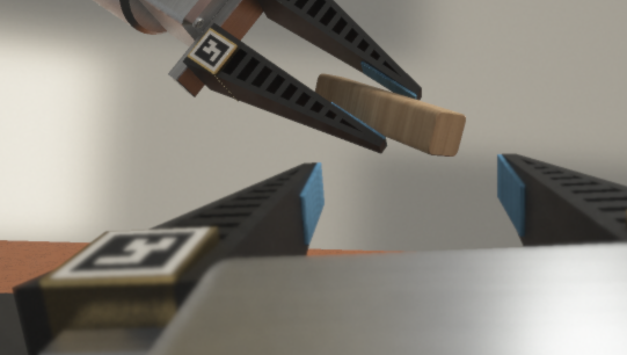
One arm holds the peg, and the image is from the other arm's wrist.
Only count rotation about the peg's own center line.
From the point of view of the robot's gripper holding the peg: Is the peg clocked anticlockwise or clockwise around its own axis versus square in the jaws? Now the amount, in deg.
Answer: clockwise, 30.3 degrees

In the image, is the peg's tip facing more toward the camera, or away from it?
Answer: toward
